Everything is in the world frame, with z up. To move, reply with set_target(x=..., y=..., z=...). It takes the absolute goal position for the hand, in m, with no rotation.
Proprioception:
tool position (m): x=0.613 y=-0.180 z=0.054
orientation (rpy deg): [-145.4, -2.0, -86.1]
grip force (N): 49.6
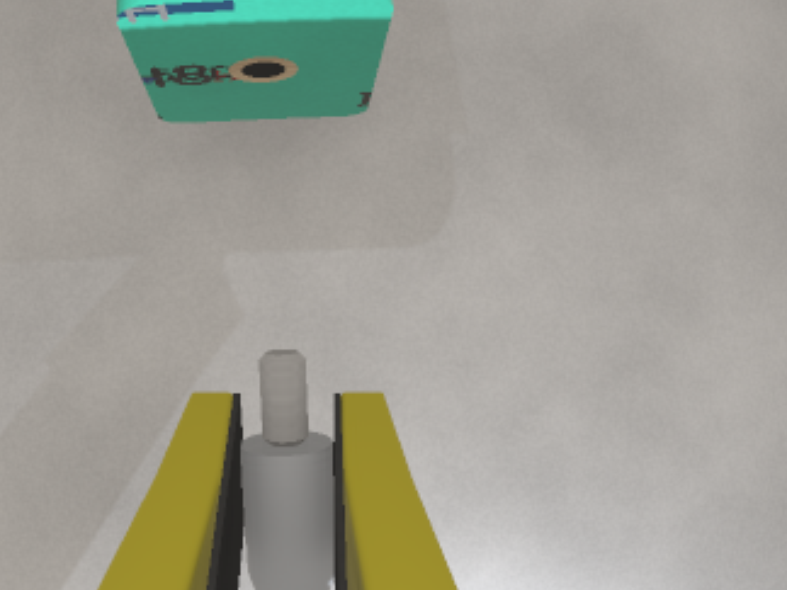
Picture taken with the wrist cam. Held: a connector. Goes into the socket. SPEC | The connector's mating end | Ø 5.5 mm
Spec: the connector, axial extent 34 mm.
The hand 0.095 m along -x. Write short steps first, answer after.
Now at x=0.613 y=-0.180 z=0.054
Move by x=-0.095 y=0.000 z=0.000
x: 0.613 - 0.095 = 0.518
y: -0.180 + 0.000 = -0.180
z: 0.054 + 0.000 = 0.054
So: set_target(x=0.518, y=-0.180, z=0.054)
